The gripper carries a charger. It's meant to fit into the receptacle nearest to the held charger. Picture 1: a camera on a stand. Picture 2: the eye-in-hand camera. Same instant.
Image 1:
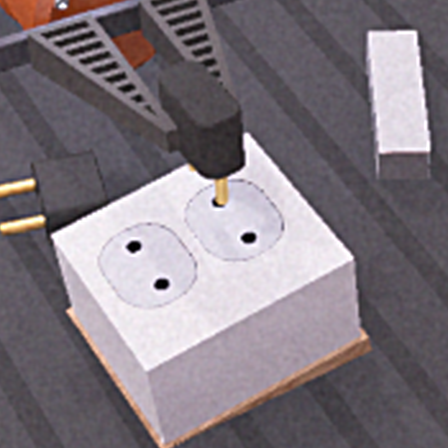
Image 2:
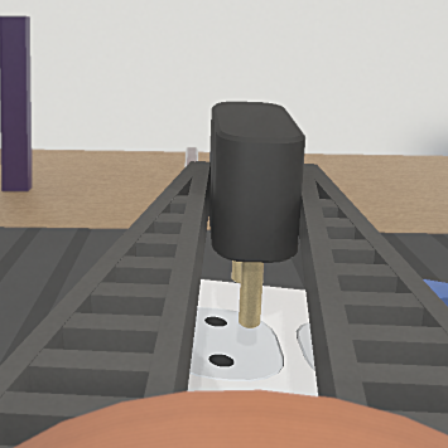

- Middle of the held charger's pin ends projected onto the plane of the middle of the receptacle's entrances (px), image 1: [213, 209]
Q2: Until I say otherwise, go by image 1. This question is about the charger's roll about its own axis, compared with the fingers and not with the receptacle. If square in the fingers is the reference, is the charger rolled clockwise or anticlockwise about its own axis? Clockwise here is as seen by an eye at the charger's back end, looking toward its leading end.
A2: Anticlockwise
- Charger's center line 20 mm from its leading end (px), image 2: [249, 212]
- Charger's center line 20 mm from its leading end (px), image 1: [203, 139]
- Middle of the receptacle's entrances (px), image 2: [218, 339]
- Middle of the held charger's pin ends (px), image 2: [244, 300]
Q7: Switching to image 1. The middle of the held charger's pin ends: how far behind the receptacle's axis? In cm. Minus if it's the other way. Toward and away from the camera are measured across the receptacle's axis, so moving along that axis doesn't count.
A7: +0.56
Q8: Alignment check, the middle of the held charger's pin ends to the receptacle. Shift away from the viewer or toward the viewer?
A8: Toward
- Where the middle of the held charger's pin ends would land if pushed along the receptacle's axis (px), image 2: [237, 357]
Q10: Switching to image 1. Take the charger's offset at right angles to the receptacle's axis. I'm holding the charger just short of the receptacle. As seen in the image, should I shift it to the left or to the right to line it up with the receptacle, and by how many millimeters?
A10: To the right, 6.2 mm
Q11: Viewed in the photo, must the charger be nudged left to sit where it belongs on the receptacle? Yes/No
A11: No
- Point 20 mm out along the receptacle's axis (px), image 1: [227, 180]
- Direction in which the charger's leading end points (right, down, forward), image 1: [0.11, 0.73, 0.67]
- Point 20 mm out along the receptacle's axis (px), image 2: [229, 255]
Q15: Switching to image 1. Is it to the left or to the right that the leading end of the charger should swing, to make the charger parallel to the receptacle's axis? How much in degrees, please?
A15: 2.7 degrees right
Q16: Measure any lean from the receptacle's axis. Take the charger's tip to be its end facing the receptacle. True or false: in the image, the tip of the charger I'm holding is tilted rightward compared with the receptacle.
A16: False
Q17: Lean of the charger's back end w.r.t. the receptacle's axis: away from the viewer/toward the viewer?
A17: Away
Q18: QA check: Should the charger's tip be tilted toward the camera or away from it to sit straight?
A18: The tip should be tilted 7.0° away from the camera.
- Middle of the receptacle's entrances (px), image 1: [234, 219]
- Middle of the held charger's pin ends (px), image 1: [208, 185]
